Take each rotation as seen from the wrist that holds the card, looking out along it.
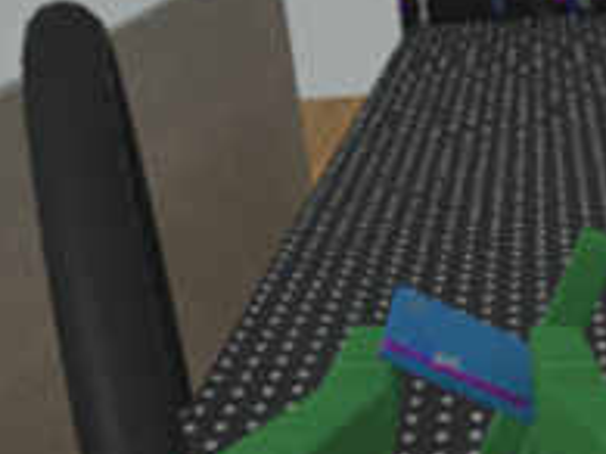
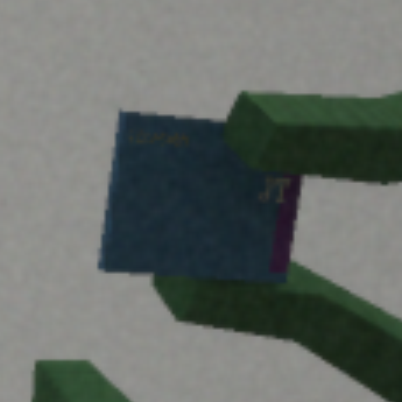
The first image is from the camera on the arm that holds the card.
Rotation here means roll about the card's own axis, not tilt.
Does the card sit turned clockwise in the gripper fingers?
yes
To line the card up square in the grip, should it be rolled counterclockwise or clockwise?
counterclockwise
